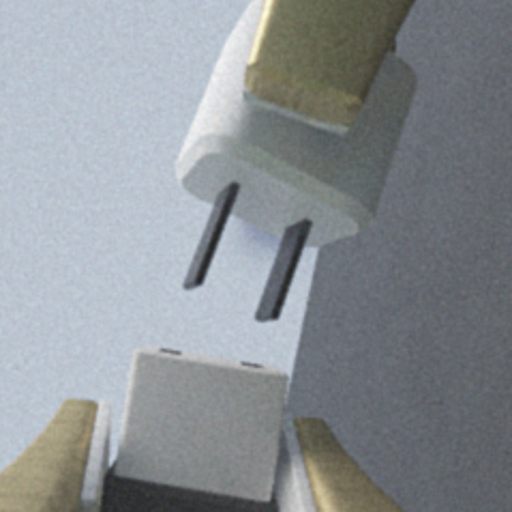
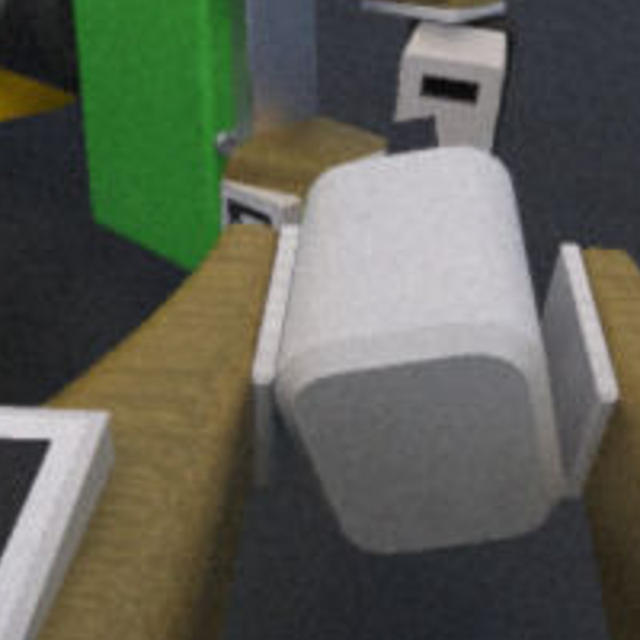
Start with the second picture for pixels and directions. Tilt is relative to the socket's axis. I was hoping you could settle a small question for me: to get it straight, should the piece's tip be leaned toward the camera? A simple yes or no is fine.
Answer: No
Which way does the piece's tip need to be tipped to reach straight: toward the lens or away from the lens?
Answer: Away from the lens, by 10°.
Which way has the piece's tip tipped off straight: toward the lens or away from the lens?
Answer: Toward the lens, by 10°.
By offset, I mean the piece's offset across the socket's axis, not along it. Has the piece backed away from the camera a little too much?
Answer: Yes
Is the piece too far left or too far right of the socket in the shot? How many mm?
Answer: Left, 2 mm
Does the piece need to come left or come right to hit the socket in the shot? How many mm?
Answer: Right, 2 mm
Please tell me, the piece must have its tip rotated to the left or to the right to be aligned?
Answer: To the right.
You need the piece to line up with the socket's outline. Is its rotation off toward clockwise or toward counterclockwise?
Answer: It's off toward counterclockwise.
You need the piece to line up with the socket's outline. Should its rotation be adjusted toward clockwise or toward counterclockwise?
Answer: It should be adjusted toward clockwise.
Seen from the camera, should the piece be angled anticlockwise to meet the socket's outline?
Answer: No
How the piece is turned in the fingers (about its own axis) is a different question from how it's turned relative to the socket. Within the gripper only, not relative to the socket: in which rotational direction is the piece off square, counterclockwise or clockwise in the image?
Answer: Counterclockwise
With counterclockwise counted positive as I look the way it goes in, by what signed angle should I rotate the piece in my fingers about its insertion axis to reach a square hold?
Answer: -17°
